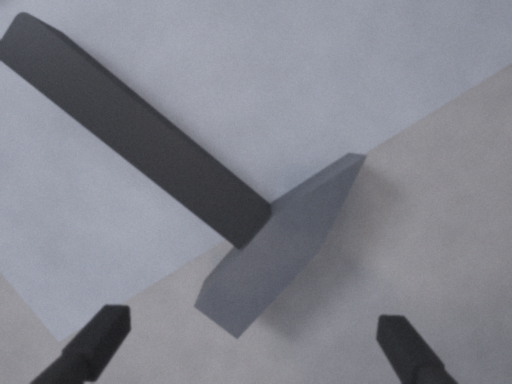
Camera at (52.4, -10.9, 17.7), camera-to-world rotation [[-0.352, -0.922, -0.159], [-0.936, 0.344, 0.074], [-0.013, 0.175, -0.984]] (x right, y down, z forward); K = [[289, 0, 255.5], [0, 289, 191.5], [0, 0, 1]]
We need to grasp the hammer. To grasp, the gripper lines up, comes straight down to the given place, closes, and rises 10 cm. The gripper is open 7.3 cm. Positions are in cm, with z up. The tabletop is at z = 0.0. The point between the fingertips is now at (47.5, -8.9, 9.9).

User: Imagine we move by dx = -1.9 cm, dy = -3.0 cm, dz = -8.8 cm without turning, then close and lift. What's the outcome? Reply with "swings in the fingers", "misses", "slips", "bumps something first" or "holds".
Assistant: bumps something first
